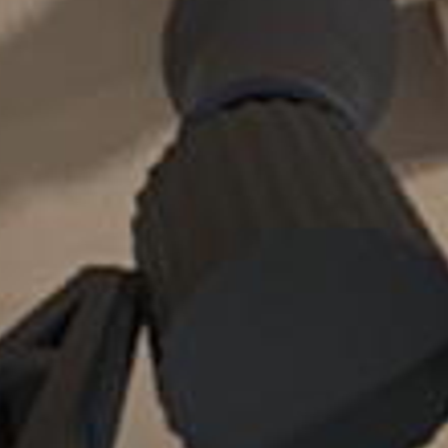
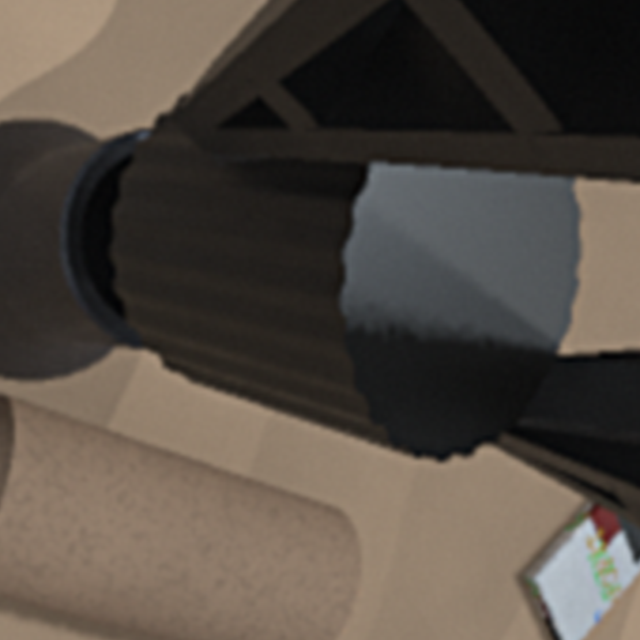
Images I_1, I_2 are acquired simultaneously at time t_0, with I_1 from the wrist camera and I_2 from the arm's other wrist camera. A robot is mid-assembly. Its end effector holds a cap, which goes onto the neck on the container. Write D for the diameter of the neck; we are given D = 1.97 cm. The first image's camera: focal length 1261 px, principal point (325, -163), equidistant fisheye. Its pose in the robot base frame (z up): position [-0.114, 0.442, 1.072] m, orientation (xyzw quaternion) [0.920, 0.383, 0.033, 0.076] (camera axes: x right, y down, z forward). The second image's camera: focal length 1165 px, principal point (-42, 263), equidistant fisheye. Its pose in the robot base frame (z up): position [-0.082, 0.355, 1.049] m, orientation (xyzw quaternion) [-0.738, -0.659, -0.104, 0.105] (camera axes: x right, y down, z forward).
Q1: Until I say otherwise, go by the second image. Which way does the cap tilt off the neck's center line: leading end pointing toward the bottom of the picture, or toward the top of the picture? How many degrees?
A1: 9° up
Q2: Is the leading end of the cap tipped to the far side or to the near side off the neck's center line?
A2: Near side
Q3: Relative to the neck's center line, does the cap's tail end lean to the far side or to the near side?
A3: Far side
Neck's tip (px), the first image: (270, 167)
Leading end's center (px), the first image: (266, 225)
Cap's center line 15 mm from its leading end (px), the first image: (299, 311)
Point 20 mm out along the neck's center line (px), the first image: (262, 265)
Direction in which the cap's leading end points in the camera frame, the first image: [-0.21, -0.17, 0.96]
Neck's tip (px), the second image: (165, 238)
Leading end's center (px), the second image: (240, 233)
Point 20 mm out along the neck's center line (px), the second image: (292, 228)
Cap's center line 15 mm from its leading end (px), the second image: (381, 256)
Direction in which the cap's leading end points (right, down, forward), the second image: [-0.44, -0.12, 0.89]
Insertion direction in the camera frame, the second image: [-0.29, 0.02, 0.96]
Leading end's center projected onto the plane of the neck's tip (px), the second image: (166, 239)
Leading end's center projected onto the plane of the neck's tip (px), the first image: (271, 167)
